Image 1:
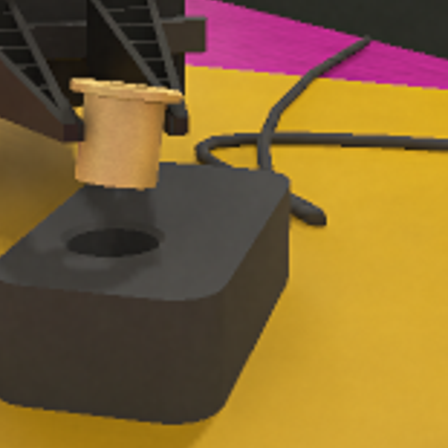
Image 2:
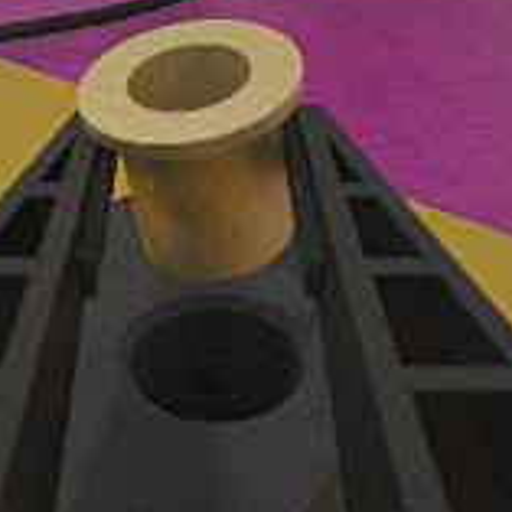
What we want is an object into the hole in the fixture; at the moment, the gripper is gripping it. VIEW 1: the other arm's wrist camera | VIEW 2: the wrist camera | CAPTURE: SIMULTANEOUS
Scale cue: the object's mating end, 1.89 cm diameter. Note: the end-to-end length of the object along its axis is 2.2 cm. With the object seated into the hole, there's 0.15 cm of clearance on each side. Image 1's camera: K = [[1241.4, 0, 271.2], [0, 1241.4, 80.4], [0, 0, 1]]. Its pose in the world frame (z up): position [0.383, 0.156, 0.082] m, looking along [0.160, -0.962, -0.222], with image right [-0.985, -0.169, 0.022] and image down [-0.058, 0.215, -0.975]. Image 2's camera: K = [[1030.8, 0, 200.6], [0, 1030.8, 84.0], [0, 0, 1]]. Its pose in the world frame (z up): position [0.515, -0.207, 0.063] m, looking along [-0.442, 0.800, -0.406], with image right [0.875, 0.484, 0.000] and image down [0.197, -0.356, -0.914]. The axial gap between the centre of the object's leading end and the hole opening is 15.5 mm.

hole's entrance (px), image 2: (216, 352)
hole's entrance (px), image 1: (112, 238)

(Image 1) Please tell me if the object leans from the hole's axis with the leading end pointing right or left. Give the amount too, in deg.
left, 7°

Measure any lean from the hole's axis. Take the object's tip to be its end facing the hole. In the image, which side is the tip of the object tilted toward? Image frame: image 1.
Left
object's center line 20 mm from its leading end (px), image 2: (192, 92)
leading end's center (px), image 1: (115, 181)
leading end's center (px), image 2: (218, 227)

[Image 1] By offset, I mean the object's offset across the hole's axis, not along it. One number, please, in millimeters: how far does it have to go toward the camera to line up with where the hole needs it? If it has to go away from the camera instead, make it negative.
-5 mm

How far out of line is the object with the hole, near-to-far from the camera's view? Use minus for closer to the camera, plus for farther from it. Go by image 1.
-5 mm
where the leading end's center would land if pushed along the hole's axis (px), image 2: (217, 329)

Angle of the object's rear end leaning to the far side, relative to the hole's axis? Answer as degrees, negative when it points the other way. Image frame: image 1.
10

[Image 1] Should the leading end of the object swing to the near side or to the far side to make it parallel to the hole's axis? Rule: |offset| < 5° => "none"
far side
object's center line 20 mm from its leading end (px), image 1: (125, 96)
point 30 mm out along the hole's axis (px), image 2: (218, 139)
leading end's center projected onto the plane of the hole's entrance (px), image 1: (116, 244)

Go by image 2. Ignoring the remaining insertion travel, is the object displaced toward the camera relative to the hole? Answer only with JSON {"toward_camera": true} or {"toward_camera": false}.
{"toward_camera": false}
